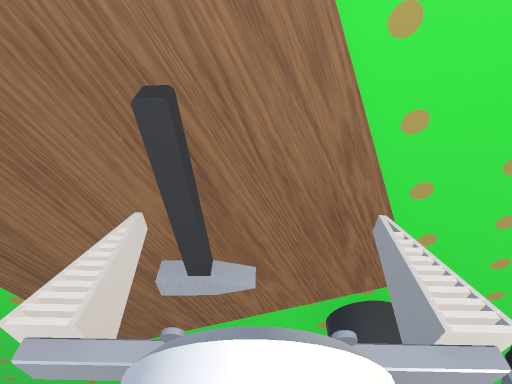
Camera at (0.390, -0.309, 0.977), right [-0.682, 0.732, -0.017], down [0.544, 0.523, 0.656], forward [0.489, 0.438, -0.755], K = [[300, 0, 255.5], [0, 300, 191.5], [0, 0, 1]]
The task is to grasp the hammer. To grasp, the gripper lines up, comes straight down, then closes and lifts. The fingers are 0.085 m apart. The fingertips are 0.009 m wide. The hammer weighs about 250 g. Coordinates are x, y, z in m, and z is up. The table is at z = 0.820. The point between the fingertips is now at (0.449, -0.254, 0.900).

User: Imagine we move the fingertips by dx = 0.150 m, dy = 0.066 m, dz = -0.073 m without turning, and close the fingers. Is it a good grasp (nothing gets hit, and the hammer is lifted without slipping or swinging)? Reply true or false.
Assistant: false

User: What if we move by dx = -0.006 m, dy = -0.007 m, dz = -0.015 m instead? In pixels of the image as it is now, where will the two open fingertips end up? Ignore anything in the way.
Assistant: (148, 177) and (368, 179)

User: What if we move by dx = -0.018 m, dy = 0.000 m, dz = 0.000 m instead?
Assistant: (171, 194) and (422, 197)

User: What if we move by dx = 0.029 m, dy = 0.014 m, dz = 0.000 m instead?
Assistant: (140, 269) and (335, 271)

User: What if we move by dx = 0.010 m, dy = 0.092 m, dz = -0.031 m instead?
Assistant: (289, 265) and (431, 267)
